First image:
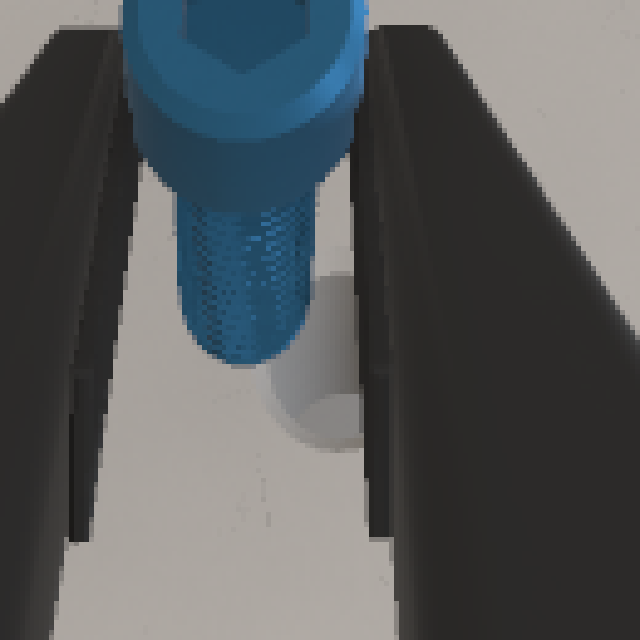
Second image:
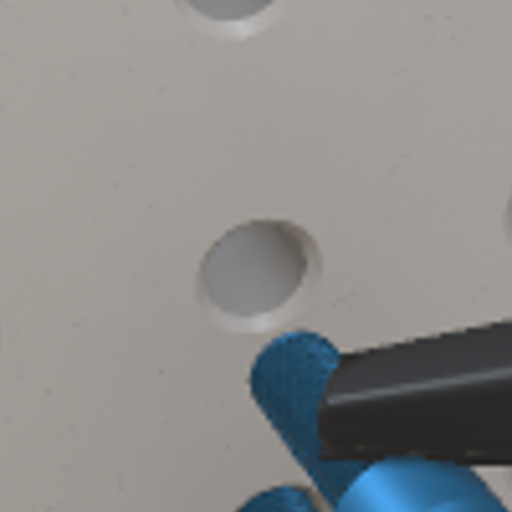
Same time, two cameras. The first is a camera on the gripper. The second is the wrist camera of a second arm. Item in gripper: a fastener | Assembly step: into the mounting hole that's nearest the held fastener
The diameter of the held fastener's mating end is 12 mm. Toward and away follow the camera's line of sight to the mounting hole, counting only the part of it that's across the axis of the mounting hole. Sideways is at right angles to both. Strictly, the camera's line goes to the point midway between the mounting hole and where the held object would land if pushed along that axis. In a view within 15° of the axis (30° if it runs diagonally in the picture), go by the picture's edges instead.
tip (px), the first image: (246, 291)
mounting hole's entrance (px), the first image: (339, 344)
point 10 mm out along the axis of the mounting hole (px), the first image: (337, 286)
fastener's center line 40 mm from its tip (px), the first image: (245, 44)
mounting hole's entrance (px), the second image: (259, 277)
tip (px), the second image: (292, 371)
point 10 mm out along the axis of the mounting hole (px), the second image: (284, 318)
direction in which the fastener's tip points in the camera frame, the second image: [-0.45, -0.38, 0.81]
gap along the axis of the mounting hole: 9.7 mm
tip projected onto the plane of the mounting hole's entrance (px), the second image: (267, 329)
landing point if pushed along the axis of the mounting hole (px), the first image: (251, 348)

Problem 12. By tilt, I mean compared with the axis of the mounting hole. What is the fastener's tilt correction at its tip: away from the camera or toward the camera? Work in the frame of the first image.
The tip needs 3° toward the camera.

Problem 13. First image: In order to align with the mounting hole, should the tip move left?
no

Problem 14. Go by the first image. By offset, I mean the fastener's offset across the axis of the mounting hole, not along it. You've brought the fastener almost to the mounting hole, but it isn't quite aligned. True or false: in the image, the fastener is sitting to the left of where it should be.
True

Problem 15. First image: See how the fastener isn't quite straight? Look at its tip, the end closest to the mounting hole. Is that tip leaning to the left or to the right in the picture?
Left

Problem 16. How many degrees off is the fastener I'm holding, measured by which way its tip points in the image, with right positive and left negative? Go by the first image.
-2°
